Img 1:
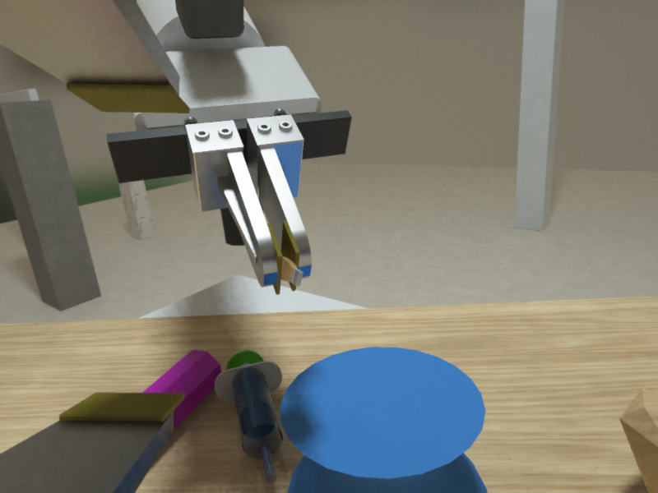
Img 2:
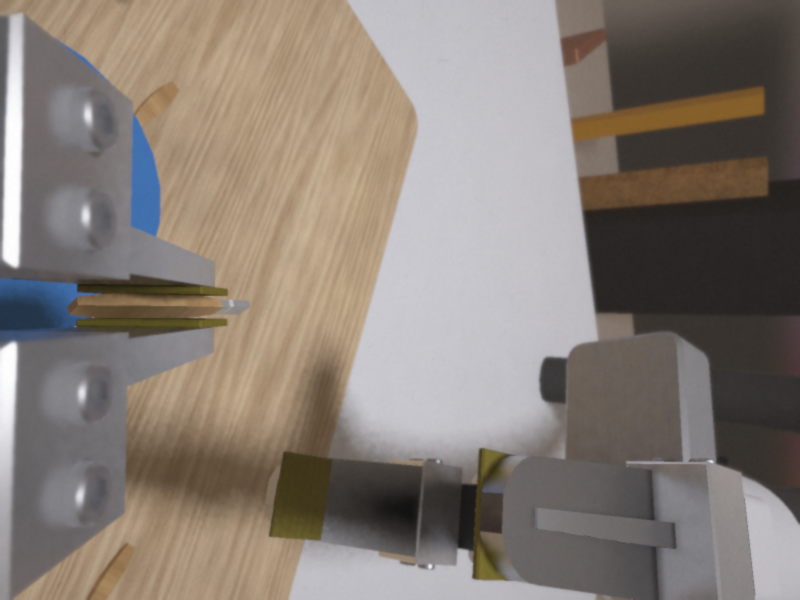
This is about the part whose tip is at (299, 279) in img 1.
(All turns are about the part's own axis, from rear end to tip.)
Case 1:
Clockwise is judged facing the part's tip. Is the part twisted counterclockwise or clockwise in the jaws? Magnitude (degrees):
clockwise, 22.3°
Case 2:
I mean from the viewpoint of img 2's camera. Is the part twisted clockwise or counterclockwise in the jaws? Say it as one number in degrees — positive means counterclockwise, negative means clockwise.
22.3
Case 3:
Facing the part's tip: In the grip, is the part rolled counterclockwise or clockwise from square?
clockwise
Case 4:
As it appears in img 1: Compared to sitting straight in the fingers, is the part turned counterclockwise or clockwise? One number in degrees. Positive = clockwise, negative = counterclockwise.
22.3
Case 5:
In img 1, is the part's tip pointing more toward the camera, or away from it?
toward
